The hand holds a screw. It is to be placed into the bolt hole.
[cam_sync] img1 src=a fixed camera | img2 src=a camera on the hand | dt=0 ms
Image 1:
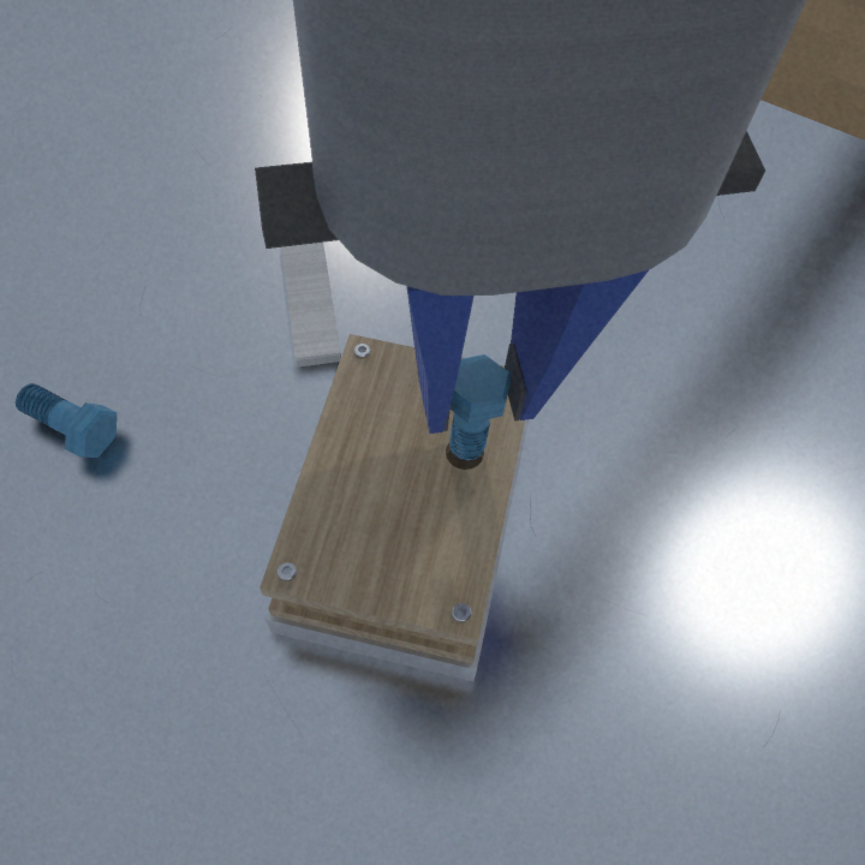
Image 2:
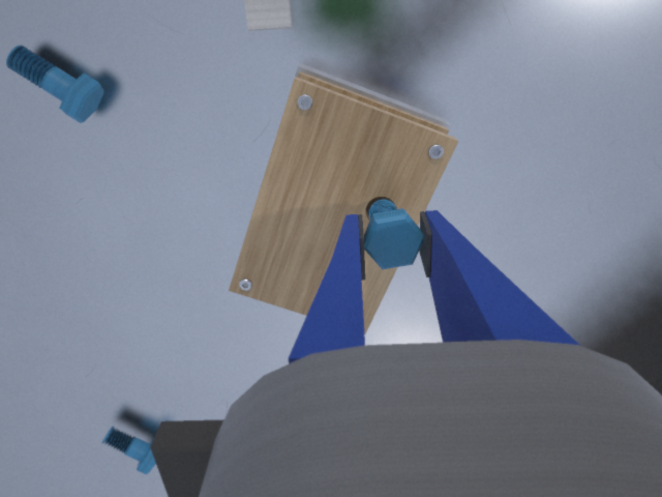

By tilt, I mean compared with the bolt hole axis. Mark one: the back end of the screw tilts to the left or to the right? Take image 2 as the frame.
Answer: right

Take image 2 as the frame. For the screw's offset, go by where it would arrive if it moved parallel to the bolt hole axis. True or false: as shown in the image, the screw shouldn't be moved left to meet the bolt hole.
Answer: False

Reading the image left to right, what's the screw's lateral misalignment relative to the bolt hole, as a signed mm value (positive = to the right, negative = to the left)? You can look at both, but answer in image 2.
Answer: +0.7 mm

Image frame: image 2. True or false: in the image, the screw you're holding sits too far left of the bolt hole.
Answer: False

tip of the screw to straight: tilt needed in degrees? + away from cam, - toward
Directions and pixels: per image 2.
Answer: -4°
